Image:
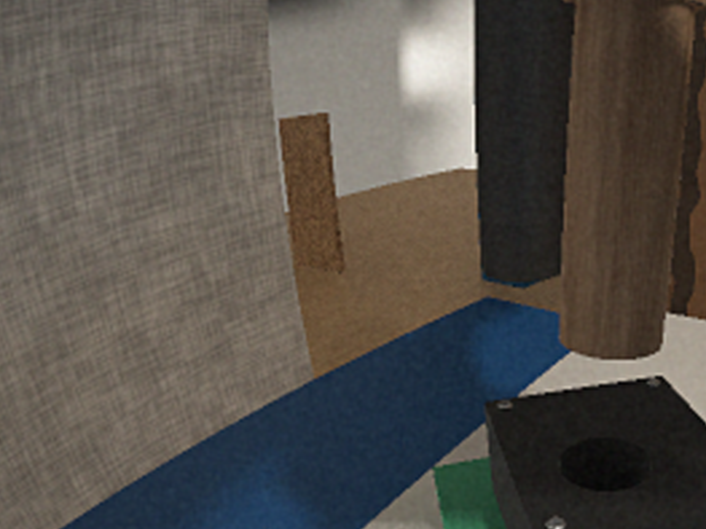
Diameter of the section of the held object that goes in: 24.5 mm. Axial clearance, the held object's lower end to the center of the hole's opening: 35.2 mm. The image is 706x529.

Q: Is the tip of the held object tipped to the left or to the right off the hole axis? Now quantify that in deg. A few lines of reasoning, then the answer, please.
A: Tip at (610, 339)
50 mm back along its center line: (626, 125)
If it were straight, that would be at (616, 125)
The difference has a component of 10.3 px to the right
At about 4.76 px/mm, that's 10.3 / 4.76 = 2.2 mm
Its top leans asin(2.2 / 50) = 3° that way, so its tip points to the left
Final answer: Left, 3°
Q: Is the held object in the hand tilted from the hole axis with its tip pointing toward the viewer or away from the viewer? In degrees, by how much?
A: Toward, 1°
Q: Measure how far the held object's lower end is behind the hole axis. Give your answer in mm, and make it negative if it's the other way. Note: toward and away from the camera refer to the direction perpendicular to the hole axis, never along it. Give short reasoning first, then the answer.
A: Tip at (610, 339), hole at (605, 463)
Gap along the axis ≈ 35.2 mm
Pushed straight in, it lands at (607, 461)
Its miss has a component of 1.7 px away from the viewer
Scale that way ≈ 2.15 px/mm
Offset = 1.7 / 2.15 = 0.8 mm
Final answer: +0.8
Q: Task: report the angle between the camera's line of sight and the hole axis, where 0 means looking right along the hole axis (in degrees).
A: 55°
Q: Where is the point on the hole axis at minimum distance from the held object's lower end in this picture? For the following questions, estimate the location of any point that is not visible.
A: (608, 340)
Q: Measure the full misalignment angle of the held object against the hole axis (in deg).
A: 3°
